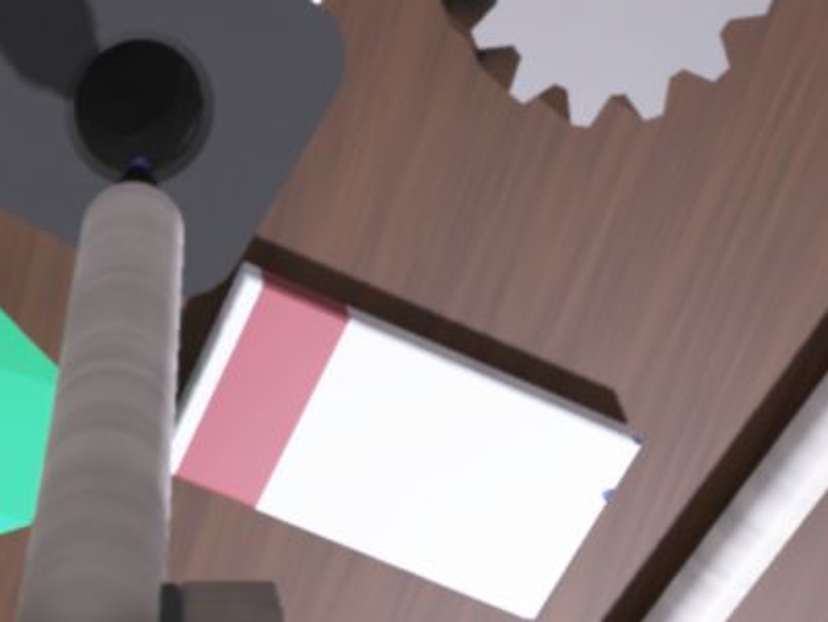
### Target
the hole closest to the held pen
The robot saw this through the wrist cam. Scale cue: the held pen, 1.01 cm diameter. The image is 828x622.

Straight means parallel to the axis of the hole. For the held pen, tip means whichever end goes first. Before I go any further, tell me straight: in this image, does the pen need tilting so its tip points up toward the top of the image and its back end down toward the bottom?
No

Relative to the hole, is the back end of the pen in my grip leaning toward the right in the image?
No

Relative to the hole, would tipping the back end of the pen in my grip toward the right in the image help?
Yes

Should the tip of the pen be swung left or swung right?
It should be swung left.

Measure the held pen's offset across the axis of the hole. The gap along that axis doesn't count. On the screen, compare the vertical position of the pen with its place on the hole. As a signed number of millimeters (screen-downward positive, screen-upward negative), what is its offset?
+5 mm

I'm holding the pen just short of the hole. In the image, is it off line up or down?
down
